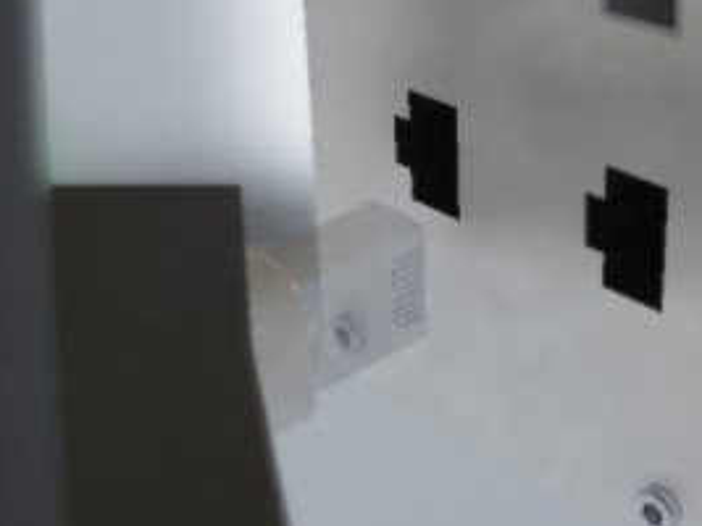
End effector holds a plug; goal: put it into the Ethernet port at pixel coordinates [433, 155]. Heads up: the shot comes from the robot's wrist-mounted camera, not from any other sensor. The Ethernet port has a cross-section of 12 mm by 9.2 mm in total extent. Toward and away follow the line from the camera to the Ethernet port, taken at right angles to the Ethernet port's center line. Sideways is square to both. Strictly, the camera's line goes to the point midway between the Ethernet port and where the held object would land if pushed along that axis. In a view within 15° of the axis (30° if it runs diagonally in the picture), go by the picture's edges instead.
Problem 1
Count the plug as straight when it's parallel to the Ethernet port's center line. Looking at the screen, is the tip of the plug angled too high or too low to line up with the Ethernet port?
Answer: Too high

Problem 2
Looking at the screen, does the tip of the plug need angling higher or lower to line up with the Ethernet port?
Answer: Lower

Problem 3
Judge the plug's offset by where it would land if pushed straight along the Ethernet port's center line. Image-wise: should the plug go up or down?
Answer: Up

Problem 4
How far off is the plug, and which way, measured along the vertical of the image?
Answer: 8.4 mm toward the bottom

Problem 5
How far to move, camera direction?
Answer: 2.9 mm away from the camera.

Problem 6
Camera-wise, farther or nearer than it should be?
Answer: Nearer

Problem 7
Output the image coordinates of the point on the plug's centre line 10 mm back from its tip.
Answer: (317, 309)

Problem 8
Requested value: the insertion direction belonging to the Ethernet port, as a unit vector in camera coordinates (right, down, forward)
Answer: [0.82, -0.25, 0.51]

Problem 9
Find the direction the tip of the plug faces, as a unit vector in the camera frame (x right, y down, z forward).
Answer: [0.82, -0.28, 0.50]

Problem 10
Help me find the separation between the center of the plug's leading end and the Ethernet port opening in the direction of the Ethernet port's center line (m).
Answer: 0.0106 m

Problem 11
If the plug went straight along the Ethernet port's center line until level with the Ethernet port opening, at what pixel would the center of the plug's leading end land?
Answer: (486, 227)

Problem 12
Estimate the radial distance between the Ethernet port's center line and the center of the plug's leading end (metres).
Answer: 0.0089 m
